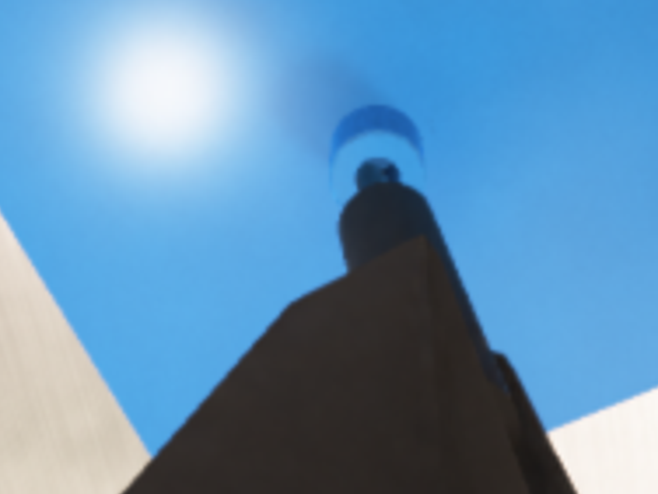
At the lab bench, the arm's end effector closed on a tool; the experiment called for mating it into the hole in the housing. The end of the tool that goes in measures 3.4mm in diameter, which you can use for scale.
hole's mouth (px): (377, 178)
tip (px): (365, 162)
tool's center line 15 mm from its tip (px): (382, 214)
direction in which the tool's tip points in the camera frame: [-0.07, -0.40, 0.91]
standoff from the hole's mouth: 4.0 mm
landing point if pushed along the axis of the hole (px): (365, 151)
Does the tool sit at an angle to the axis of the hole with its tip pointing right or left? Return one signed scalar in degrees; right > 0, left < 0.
-6
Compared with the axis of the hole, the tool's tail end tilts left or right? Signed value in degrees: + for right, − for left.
6
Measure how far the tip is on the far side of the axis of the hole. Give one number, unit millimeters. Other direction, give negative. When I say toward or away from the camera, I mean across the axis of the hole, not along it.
-3.4
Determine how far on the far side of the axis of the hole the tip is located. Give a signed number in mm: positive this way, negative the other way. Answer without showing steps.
-3.4
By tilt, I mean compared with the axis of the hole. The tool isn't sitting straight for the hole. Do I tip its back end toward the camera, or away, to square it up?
Toward
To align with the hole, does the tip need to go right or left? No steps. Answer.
right
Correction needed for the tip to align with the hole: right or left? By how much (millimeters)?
1.4 mm right
